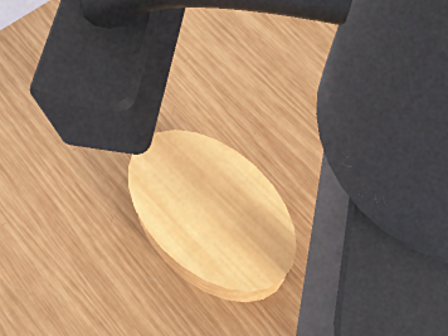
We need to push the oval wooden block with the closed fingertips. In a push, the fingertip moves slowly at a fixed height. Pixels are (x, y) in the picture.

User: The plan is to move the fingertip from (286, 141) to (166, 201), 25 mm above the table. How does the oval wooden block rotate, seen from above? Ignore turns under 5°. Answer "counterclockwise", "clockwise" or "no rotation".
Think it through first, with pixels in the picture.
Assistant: In the picture, it goes mostly left.
The center of mass is at (209, 215). Projected to the push's height, it's at (209, 208).
The push's line passes above the center of mass.
Pushing left, above the center of mass, turns it counterclockwise.
Answer: counterclockwise
